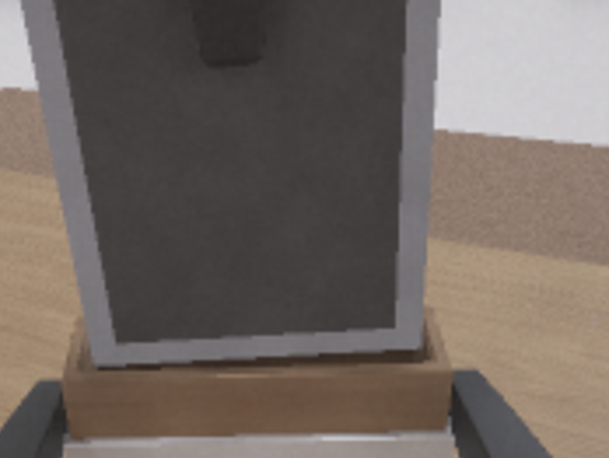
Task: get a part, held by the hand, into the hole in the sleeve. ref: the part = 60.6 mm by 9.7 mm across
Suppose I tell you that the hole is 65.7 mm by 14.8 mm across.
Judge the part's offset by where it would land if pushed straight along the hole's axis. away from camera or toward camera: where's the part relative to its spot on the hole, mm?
toward camera, 3.2 mm
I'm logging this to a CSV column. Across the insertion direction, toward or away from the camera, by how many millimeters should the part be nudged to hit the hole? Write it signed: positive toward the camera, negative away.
-3.2
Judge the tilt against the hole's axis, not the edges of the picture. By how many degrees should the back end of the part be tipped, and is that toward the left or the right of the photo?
2°, toward the right.
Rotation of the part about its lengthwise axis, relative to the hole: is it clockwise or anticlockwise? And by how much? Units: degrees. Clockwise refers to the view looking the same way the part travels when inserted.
0°
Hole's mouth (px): [253, 340]
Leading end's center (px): [255, 342]
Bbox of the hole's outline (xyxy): [80, 313, 432, 368]
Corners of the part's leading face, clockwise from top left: [100, 335], [412, 317], [421, 348], [94, 366]
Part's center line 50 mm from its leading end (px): [236, 91]
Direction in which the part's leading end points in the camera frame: [0.09, 0.82, 0.56]
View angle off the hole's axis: 54°
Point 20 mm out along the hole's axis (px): [251, 252]
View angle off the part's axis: 53°
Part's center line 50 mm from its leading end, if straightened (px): [247, 89]
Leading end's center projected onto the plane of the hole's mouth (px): [255, 350]
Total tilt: 2°
